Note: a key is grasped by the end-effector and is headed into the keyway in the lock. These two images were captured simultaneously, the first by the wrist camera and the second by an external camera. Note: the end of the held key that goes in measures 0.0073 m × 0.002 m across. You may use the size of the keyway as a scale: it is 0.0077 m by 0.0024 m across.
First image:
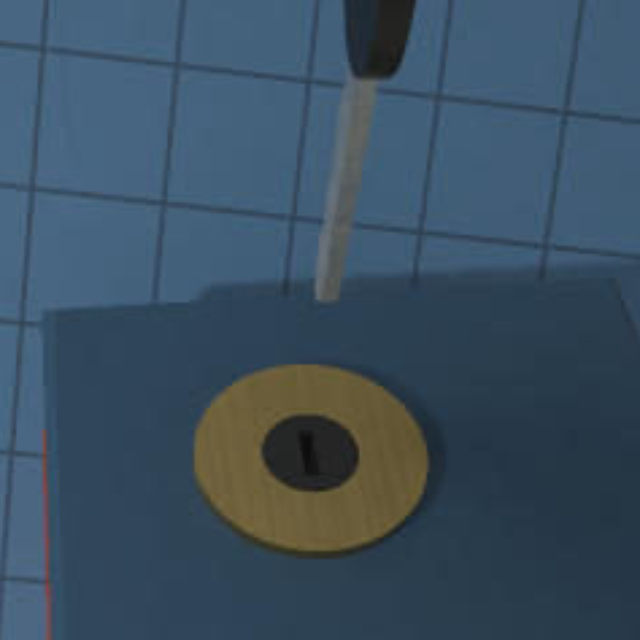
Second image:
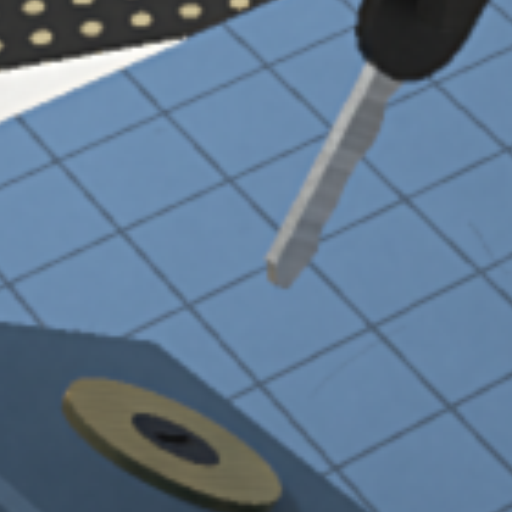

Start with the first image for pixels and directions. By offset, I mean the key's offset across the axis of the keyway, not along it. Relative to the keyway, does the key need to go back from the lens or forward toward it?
Forward toward the lens, 4.6 mm.

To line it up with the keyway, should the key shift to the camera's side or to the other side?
the camera's side

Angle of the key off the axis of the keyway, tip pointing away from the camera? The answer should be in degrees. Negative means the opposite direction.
0

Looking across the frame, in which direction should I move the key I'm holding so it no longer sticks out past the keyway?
To the right.

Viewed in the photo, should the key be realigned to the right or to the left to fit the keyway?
Right
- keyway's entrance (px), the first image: [310, 452]
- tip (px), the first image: [324, 294]
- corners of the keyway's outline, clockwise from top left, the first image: [297, 430], [314, 429], [323, 474], [305, 475]
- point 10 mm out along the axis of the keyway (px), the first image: [318, 405]
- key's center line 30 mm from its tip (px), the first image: [361, 69]
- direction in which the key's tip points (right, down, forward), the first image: [0.00, 0.53, 0.85]
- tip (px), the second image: [277, 284]
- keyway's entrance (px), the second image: [175, 439]
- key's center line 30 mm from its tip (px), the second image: [381, 84]
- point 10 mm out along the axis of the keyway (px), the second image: [208, 376]
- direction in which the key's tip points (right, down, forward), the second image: [-0.47, 0.83, 0.29]
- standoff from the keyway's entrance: 24.6 mm
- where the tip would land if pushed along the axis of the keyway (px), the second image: [196, 440]
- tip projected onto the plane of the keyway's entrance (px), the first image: [302, 424]
